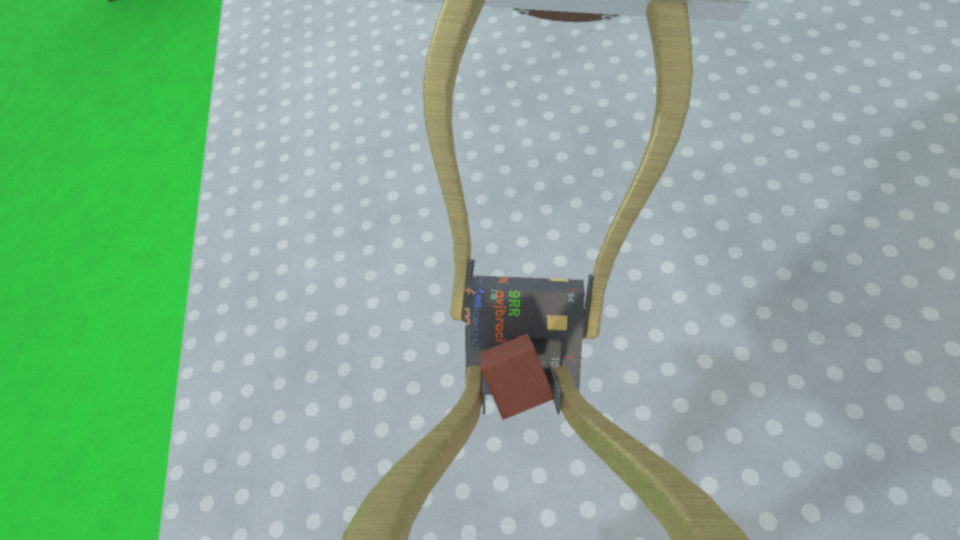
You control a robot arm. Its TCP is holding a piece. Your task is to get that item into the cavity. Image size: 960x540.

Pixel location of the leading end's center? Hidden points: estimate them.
[513, 365]

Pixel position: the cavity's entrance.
[536, 362]

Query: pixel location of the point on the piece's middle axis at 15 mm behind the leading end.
[516, 375]

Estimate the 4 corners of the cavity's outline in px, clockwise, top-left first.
[511, 336], [563, 339], [561, 387], [510, 383]

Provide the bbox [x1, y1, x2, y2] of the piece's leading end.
[482, 334, 544, 395]

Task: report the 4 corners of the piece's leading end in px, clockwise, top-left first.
[482, 352], [526, 334], [544, 377], [501, 395]

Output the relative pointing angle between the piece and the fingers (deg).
8°

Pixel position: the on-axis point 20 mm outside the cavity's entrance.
[533, 387]

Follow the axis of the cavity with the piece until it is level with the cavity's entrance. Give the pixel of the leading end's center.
[514, 361]

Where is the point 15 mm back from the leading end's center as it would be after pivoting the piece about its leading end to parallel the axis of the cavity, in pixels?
[509, 384]

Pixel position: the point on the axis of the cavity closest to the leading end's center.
[535, 365]

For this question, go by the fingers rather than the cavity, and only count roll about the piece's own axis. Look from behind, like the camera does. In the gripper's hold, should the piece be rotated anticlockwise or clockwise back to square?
It should be rotated clockwise by 23 degrees.

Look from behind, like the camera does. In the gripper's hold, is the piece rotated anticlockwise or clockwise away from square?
It's rotated anticlockwise by 23 degrees.

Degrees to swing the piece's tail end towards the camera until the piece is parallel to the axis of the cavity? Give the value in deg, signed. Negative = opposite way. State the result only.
-13

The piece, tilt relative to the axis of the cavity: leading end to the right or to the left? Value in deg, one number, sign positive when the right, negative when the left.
-6

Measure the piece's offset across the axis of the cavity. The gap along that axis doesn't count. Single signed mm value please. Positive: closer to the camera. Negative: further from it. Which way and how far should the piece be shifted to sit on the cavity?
1.4

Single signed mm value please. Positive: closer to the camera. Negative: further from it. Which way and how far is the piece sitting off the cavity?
-1.4

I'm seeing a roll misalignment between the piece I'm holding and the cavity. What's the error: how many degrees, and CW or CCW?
24° CCW

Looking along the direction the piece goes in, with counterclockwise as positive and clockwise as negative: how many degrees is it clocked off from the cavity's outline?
24°
